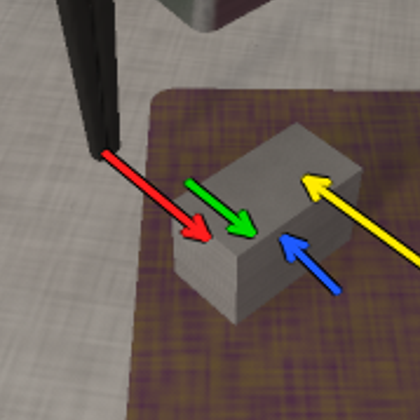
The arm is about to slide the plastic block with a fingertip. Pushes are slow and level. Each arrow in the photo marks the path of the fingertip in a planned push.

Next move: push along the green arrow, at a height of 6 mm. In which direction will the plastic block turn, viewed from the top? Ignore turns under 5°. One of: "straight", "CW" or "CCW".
straight
